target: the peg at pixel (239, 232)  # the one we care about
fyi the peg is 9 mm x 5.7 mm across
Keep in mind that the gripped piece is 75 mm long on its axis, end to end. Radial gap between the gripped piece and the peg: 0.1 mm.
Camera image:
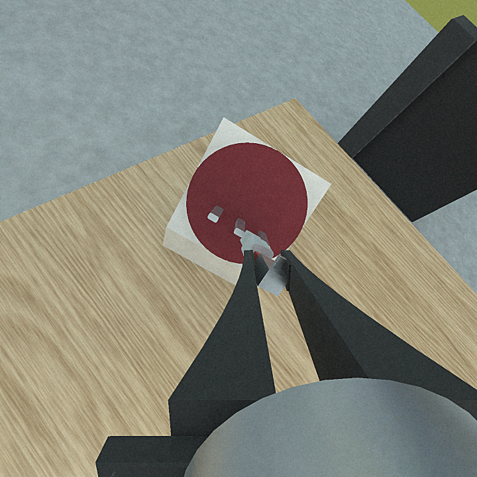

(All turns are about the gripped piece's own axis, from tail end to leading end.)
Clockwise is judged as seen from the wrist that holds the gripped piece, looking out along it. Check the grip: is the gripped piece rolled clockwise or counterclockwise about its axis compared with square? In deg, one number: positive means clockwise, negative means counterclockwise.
+32

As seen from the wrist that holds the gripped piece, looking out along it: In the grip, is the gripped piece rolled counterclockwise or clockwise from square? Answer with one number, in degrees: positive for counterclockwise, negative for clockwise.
-32
